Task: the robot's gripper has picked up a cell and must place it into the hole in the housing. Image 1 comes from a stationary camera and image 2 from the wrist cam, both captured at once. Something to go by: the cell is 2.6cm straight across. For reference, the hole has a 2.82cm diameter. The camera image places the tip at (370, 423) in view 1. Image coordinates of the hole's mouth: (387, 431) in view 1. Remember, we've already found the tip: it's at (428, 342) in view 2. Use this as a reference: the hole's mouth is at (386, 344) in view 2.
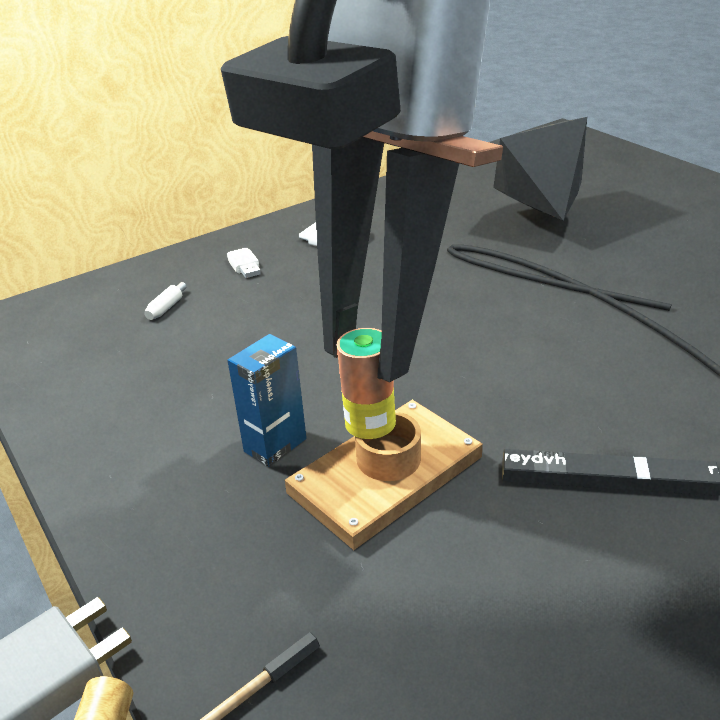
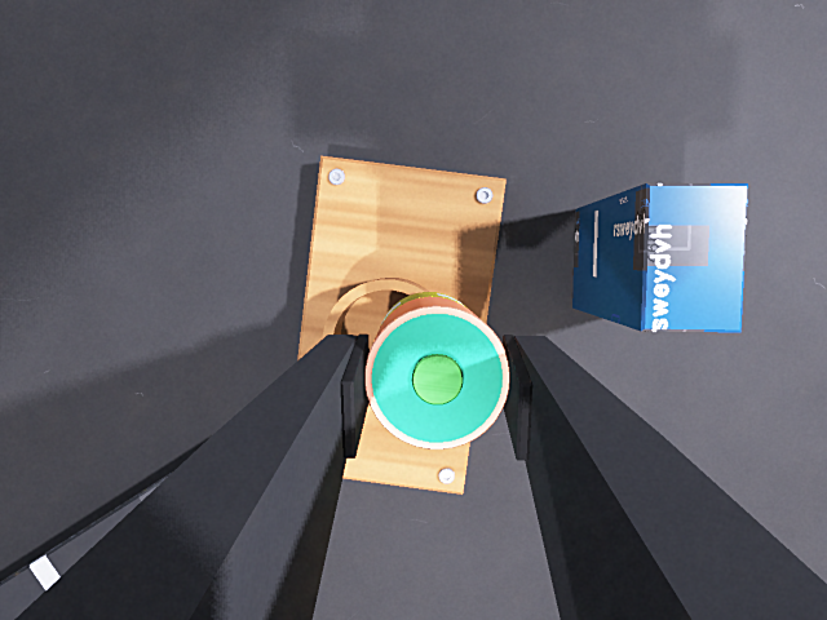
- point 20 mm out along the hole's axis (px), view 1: (386, 401)
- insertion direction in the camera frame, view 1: [0.05, 0.81, 0.59]
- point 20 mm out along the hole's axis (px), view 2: (380, 356)
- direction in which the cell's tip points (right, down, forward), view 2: [-0.01, -0.08, 1.00]
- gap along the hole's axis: 0.6 mm
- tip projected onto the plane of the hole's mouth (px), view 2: (428, 341)
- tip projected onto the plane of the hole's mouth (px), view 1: (370, 423)
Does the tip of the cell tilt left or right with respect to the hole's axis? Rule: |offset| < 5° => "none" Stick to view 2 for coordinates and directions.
none
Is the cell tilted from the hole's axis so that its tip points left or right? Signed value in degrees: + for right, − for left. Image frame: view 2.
-2.1
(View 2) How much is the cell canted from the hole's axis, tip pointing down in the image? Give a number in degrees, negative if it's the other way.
-0.1
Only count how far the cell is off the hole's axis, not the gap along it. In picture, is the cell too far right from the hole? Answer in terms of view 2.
Yes
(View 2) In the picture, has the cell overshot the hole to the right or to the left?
It has overshot to the right.
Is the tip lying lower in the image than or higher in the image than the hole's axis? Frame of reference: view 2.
higher
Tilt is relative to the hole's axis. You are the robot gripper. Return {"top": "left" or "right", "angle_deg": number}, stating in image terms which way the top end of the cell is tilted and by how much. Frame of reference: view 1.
{"top": "left", "angle_deg": 1.5}
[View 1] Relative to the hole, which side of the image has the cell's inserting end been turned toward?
Right
